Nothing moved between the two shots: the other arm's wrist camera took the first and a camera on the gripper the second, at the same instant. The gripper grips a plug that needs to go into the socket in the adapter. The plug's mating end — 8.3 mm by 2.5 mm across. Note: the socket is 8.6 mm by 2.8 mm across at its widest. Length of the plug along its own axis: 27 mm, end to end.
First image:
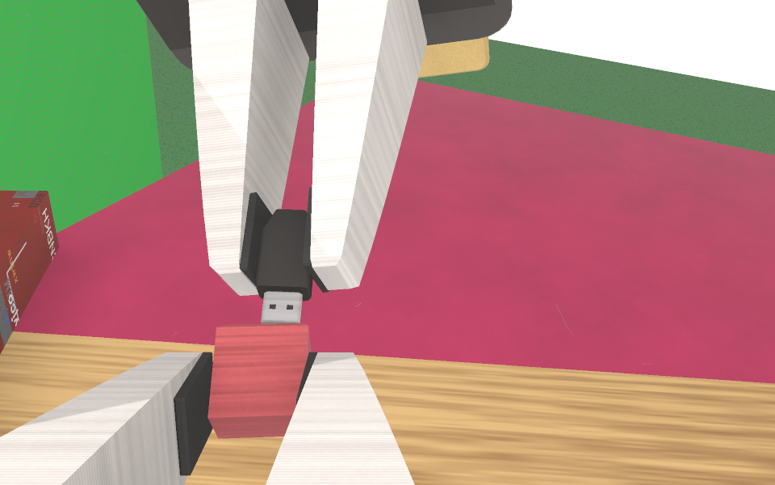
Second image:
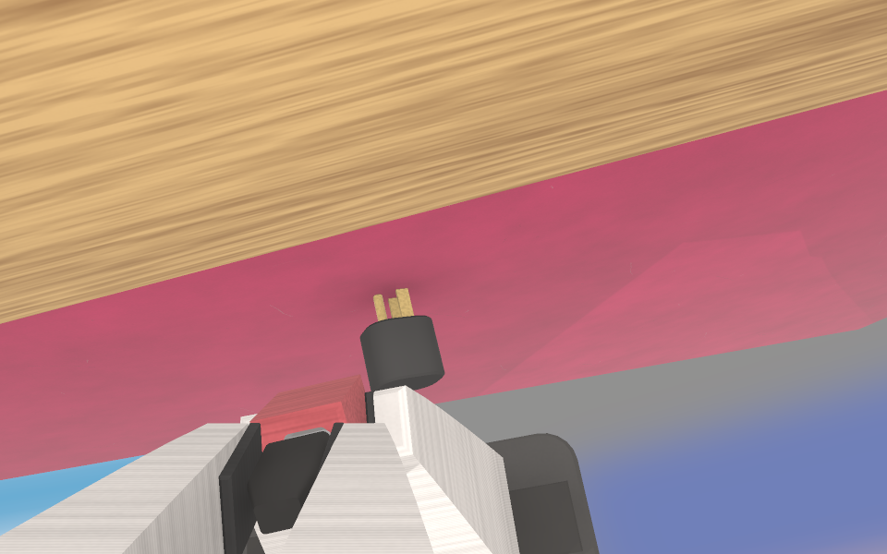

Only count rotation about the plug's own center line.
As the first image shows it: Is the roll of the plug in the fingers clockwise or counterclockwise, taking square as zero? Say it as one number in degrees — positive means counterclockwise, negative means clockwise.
-14
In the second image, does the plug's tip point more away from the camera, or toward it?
away
